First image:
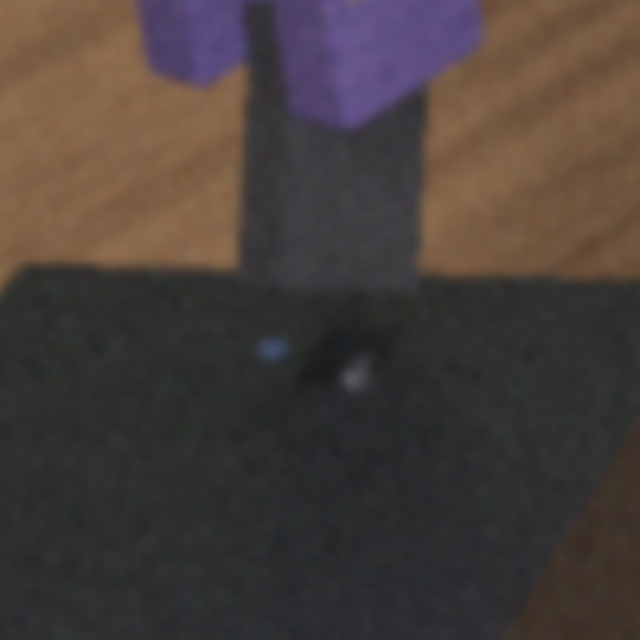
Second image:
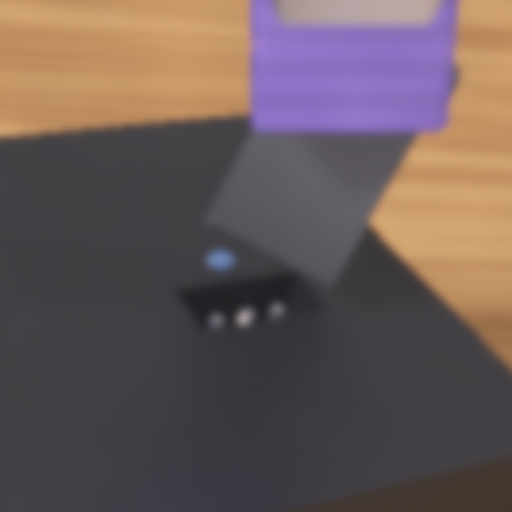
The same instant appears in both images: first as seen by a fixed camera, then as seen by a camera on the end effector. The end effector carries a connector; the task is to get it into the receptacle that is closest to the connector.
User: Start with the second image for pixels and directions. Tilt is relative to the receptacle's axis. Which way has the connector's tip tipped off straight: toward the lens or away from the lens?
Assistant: Toward the lens, by 8.4°.

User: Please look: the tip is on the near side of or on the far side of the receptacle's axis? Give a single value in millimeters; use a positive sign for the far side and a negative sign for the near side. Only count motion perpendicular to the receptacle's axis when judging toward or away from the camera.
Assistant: 3

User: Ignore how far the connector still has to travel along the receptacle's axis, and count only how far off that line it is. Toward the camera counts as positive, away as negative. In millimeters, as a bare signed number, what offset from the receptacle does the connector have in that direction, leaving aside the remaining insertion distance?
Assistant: -3

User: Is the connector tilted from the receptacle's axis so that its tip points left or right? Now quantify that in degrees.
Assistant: 14.6° left

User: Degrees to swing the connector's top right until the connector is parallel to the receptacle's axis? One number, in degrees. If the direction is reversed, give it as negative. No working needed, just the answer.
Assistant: -14.6

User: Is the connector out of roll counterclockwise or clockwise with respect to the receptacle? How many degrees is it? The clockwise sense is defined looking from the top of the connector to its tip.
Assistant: 41.0° clockwise

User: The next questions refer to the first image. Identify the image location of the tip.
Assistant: [327, 291]

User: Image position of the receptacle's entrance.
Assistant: [349, 354]

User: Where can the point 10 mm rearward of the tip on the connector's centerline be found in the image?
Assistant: [334, 152]

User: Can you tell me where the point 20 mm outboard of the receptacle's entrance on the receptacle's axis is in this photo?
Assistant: [332, 88]

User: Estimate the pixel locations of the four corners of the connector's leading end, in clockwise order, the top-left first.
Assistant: [235, 288], [375, 288], [418, 294], [277, 294]

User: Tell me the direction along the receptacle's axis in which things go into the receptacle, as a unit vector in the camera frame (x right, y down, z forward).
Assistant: [0.11, 0.93, 0.34]

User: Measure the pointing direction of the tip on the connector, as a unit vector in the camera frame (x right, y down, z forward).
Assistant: [-0.04, 0.99, 0.10]

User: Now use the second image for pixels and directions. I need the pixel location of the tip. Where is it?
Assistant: [271, 244]

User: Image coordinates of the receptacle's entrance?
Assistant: [251, 299]

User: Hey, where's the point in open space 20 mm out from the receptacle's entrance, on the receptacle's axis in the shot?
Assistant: [297, 93]

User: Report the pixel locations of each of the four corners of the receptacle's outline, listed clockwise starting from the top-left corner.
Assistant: [172, 290], [295, 270], [328, 308], [202, 330]

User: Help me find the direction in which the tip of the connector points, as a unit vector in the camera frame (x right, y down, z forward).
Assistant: [-0.43, 0.84, 0.34]

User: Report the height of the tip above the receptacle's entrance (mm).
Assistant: 4

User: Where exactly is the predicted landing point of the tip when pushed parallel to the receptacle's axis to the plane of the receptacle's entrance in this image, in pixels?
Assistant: [263, 282]

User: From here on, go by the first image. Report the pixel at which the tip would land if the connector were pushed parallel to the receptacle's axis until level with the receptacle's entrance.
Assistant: [330, 342]

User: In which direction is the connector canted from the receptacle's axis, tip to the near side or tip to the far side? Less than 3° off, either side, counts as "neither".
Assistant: Near side

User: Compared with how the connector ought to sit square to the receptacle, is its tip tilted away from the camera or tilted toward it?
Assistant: Toward it
